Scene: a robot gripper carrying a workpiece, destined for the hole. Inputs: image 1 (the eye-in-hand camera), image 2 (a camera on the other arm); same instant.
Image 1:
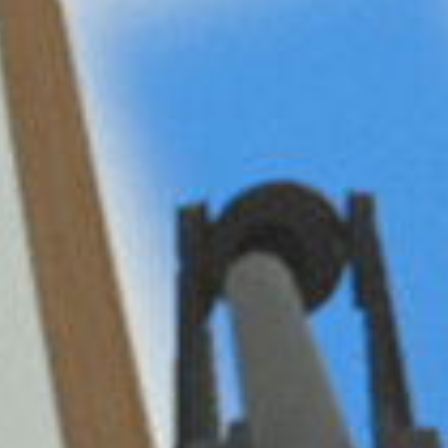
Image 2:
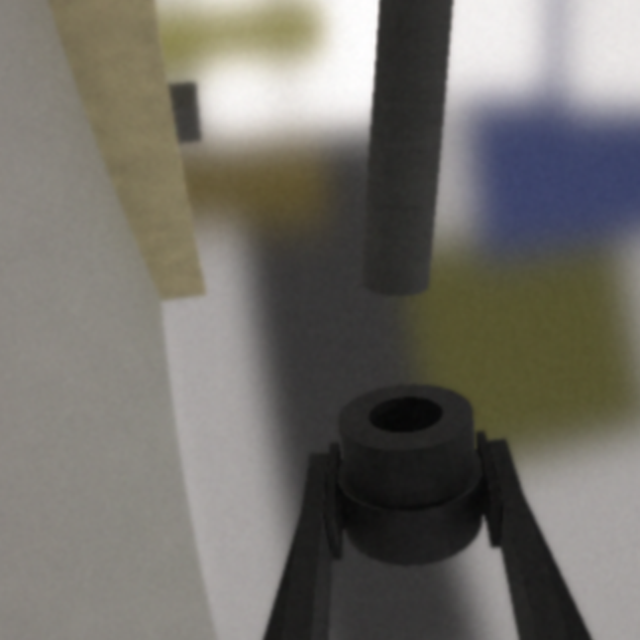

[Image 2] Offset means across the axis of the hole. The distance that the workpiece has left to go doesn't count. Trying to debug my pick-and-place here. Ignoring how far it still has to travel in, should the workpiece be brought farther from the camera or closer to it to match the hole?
Farther

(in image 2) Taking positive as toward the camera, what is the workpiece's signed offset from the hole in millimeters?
+2 mm

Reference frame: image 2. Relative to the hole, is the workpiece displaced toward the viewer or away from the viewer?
Toward the viewer

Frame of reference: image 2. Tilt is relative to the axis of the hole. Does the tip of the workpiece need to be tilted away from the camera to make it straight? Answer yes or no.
no

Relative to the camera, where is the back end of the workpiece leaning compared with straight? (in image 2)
Toward the camera

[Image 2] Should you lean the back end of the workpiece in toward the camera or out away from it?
away

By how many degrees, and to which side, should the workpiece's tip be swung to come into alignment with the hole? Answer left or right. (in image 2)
8 degrees, right

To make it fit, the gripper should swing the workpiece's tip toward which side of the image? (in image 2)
Right
